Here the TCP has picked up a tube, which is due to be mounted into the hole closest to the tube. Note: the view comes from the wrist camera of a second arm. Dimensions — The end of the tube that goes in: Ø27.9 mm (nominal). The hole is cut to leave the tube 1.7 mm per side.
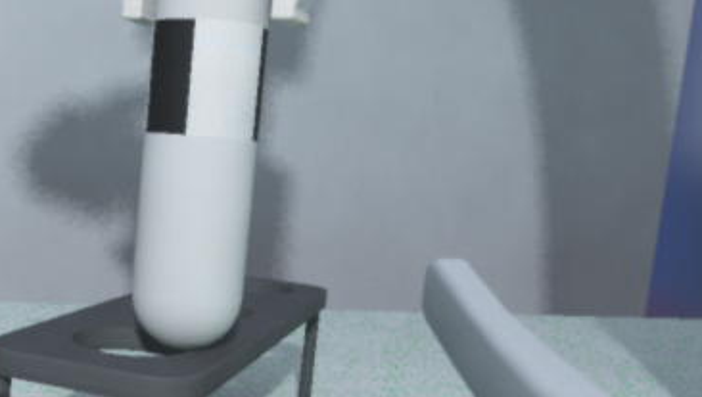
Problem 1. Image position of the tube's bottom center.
(182, 346)
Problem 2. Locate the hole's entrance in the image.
(132, 340)
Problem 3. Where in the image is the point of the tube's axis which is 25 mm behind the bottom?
(190, 248)
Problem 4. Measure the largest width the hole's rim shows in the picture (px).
122
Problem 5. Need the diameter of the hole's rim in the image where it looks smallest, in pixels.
27
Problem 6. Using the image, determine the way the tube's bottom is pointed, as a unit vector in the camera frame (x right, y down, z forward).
[-0.08, 0.99, 0.13]
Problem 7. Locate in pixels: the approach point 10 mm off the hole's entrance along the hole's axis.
(135, 302)
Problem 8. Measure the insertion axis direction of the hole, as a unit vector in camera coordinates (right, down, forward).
[-0.08, 0.99, 0.13]
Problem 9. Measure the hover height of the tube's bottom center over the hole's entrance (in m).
0.0002
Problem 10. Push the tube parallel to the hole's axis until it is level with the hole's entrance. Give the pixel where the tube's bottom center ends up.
(182, 346)
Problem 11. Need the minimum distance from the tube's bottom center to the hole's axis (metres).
0.0129
